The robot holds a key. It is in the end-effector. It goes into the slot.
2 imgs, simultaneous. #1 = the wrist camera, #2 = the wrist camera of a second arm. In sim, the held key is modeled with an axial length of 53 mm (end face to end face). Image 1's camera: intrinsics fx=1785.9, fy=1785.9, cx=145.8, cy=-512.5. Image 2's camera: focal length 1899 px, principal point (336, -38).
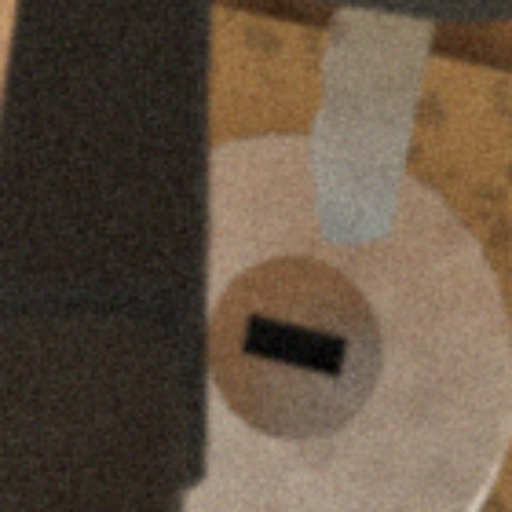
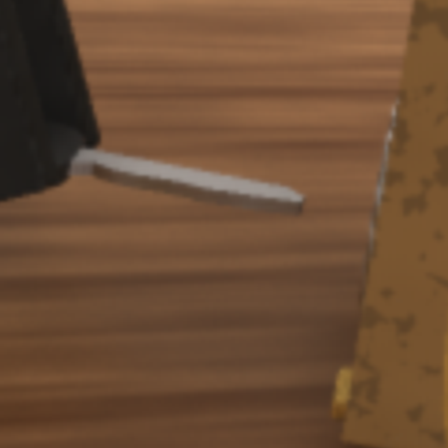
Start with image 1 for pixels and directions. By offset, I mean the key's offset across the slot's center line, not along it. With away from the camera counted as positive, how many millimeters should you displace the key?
-4 mm

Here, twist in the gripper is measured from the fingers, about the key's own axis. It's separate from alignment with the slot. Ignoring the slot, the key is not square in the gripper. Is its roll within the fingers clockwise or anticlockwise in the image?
Clockwise

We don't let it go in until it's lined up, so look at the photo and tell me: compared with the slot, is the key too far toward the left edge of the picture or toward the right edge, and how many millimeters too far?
Toward the right edge, 3 mm

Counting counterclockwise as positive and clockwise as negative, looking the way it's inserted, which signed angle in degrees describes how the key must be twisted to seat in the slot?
-5°

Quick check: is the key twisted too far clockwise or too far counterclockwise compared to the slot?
counterclockwise

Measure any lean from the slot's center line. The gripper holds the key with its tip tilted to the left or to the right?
The tip is tilted to the left.

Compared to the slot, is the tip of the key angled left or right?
Left.
